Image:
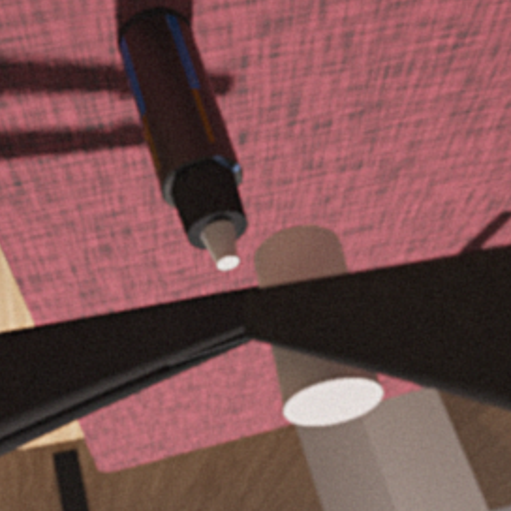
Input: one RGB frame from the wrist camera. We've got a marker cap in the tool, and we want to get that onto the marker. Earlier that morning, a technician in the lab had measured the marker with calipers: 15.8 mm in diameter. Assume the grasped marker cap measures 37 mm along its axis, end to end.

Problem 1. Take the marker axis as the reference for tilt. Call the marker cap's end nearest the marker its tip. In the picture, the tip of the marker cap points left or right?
right

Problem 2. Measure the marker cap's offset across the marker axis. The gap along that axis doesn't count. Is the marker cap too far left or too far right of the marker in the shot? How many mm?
Right, 15 mm

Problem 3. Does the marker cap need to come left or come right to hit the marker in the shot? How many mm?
Left, 15 mm

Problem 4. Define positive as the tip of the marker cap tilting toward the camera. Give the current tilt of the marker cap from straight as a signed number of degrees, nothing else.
-5

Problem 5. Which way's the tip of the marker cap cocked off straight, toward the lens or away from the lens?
Away

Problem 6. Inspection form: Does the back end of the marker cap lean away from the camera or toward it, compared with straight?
The back end leans 5° toward the camera.
